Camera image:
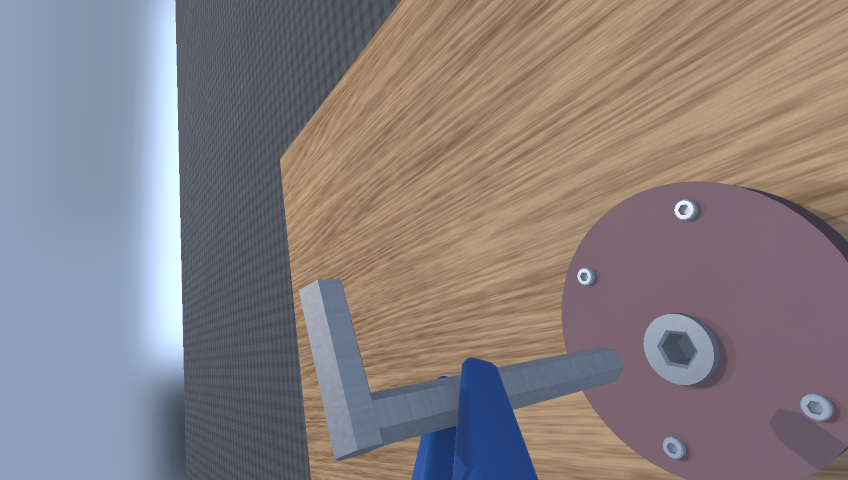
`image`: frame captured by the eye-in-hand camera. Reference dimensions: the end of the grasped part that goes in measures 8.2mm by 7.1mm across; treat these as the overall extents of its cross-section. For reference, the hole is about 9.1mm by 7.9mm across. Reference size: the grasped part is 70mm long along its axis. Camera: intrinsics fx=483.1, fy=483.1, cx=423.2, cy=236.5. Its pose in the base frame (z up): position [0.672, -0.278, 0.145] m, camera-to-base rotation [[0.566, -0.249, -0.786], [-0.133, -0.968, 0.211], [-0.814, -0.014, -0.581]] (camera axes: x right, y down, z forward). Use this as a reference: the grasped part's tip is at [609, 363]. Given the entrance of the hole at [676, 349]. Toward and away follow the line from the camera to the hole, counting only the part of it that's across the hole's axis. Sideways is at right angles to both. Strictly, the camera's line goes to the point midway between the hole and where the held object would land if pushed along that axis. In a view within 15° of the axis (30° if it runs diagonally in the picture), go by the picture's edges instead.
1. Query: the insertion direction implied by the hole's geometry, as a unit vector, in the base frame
[0.00, 0.00, -1.00]
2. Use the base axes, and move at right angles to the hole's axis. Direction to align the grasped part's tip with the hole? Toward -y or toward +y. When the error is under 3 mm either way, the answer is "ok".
ok
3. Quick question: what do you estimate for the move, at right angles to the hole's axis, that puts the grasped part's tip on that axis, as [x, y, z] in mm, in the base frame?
[0.2, -0.3, 0.0]
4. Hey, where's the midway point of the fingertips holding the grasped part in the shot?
[463, 371]
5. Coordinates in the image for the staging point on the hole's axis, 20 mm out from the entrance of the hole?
[634, 359]
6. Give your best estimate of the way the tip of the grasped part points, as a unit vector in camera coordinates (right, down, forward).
[0.81, 0.01, 0.58]
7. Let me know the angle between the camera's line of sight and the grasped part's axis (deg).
36°
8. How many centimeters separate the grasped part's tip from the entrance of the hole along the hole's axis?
3.0 cm
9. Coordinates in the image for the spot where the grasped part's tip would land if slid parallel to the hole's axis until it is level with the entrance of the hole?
[675, 348]
